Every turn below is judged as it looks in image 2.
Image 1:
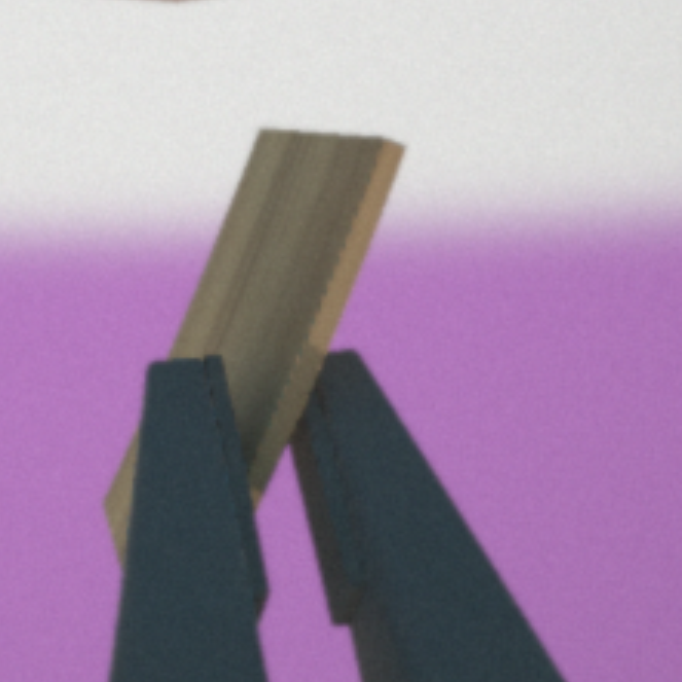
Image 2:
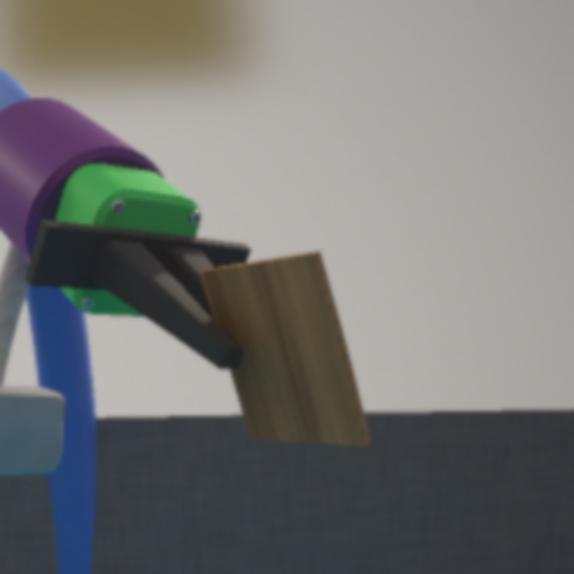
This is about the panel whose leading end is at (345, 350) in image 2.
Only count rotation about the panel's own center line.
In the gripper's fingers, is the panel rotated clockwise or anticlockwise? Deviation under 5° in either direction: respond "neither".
Anticlockwise

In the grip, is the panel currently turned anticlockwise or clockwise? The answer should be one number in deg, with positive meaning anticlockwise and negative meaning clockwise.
22
